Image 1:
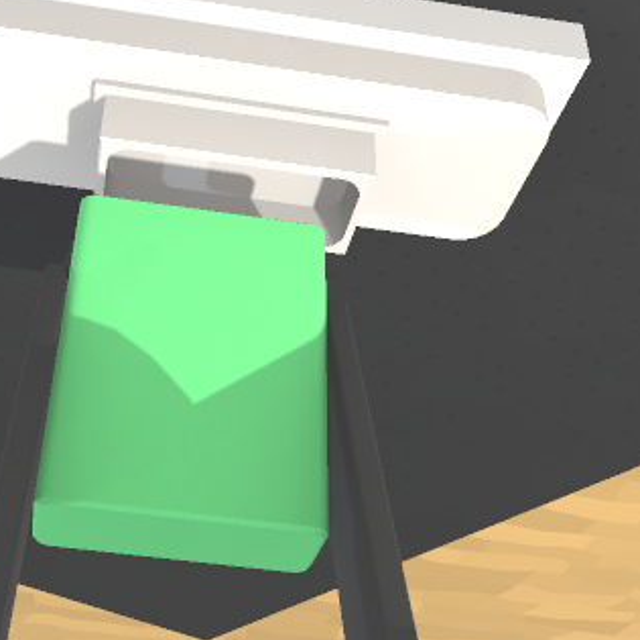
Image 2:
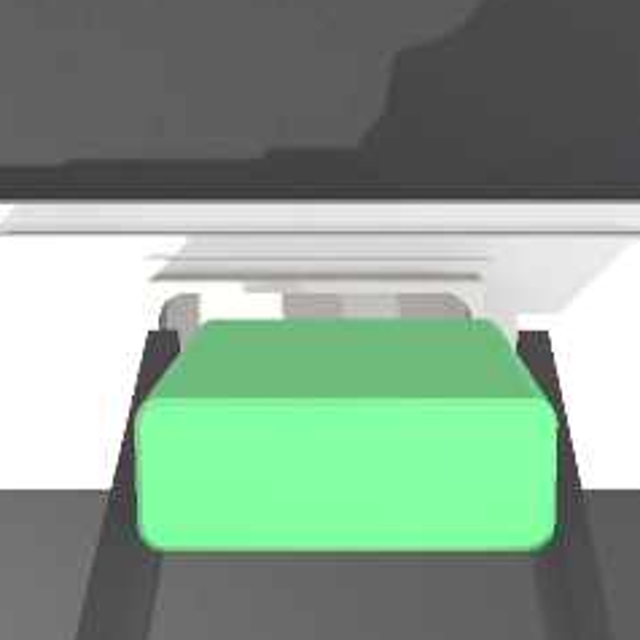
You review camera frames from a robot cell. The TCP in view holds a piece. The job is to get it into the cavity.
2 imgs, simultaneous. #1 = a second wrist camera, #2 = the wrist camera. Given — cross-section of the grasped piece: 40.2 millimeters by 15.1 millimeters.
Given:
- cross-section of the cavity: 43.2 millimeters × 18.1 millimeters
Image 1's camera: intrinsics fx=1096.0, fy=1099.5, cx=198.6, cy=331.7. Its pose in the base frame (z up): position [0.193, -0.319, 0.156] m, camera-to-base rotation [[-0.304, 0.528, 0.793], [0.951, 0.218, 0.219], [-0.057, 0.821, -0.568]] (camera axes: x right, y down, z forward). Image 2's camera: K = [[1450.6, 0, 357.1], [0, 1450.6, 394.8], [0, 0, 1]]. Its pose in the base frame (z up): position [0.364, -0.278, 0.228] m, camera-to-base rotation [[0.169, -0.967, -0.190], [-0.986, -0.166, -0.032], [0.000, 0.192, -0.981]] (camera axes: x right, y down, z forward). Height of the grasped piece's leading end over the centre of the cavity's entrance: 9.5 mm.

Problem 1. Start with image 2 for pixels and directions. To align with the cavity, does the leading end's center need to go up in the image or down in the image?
up
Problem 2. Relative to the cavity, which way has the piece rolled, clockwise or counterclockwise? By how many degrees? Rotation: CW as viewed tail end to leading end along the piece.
0°
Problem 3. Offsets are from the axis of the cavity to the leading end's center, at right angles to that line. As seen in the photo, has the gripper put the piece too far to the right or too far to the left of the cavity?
It has put it too far to the right.
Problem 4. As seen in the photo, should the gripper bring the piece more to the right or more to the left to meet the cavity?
It should bring it more to the left.
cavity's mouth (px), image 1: [229, 200]
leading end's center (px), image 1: [199, 236]
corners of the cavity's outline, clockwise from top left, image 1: [108, 146], [365, 182], [338, 249], [101, 217]
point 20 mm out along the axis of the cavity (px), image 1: [224, 293]
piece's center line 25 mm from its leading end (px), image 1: [190, 362]
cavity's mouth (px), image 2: [315, 357]
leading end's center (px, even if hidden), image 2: [349, 375]
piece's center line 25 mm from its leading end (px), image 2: [347, 413]
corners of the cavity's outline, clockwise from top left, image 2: [157, 292], [472, 292], [470, 421], [160, 421]
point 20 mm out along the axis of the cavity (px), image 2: [310, 384]
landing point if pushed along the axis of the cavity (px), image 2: [349, 362]
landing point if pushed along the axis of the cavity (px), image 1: [202, 194]
